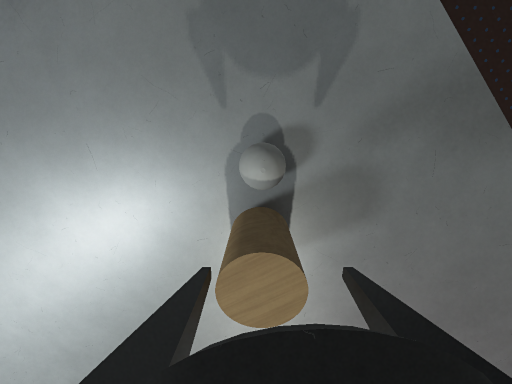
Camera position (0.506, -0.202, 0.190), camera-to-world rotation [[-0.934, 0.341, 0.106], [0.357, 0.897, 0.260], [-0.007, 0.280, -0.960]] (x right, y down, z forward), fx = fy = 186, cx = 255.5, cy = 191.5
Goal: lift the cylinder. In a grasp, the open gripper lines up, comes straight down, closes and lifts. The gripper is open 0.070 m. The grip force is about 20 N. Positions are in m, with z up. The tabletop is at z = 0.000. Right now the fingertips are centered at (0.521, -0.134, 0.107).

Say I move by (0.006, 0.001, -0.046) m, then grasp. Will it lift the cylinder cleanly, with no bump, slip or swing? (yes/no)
no
